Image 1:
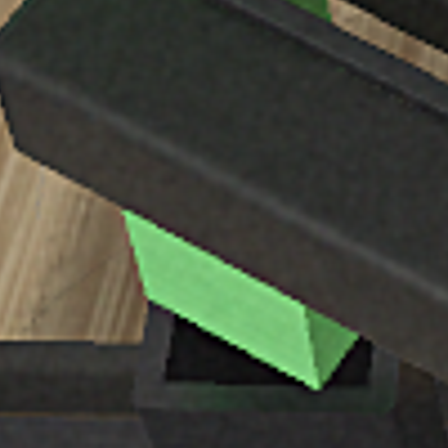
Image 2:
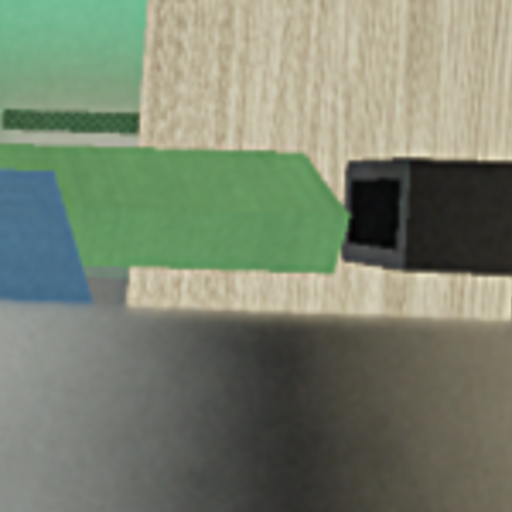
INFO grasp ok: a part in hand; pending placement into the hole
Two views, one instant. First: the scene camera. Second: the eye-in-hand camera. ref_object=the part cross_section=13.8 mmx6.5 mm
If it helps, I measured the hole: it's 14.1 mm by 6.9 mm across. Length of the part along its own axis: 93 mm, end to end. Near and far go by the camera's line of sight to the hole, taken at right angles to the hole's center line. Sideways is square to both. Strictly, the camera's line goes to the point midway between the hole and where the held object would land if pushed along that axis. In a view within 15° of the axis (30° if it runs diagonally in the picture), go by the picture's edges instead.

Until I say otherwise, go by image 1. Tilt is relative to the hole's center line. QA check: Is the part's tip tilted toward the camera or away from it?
The tip is tilted 2° away from the camera.

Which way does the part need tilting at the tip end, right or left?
Right

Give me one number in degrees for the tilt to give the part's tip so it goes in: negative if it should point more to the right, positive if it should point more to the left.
-3°

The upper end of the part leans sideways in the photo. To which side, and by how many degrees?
Right, 3°

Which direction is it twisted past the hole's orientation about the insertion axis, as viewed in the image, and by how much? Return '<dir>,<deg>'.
clockwise,27

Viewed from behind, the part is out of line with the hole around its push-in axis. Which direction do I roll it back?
Counterclockwise

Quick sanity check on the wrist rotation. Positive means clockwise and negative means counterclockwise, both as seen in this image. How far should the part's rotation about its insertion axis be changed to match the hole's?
-27°
